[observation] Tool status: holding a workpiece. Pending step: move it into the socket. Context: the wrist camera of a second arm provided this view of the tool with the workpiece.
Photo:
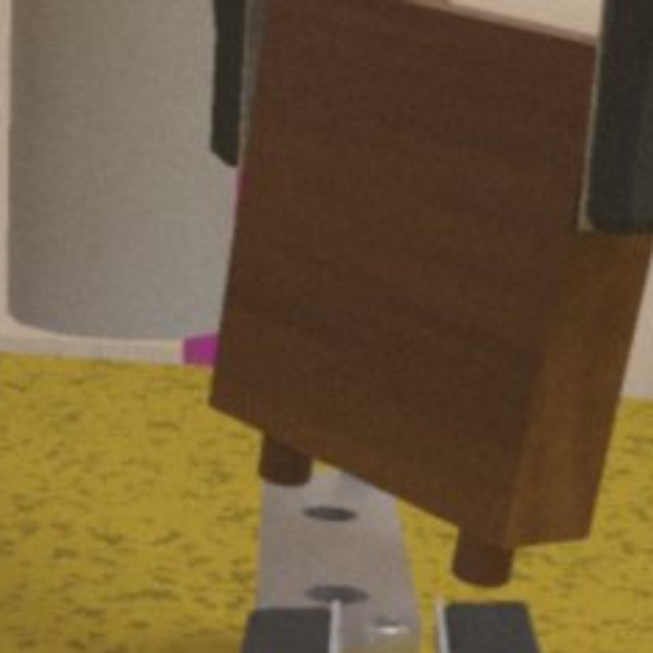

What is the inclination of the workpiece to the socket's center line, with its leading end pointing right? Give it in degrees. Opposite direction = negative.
-6

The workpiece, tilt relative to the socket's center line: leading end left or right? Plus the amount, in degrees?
Left, 6°

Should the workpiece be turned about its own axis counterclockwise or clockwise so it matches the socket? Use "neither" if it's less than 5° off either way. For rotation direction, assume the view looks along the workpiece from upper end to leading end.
Clockwise

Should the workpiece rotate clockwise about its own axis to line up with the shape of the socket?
Yes

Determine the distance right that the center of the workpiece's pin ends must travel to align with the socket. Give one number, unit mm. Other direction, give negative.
-6

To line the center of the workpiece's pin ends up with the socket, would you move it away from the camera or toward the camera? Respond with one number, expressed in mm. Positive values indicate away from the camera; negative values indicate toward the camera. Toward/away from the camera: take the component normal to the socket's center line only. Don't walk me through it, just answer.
0

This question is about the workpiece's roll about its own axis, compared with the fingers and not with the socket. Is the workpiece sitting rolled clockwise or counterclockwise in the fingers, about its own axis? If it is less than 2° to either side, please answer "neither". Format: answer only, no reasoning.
neither

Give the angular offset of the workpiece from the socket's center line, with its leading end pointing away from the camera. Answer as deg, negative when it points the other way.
2

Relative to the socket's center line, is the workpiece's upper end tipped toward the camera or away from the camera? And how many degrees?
Toward, 2°
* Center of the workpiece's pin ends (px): (376, 527)
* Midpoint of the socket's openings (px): (333, 551)
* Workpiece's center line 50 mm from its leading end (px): (442, 164)
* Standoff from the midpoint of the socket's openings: 4 mm
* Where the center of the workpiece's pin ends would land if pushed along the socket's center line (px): (374, 553)
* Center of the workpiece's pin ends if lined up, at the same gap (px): (335, 525)
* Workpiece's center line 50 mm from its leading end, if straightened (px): (403, 158)
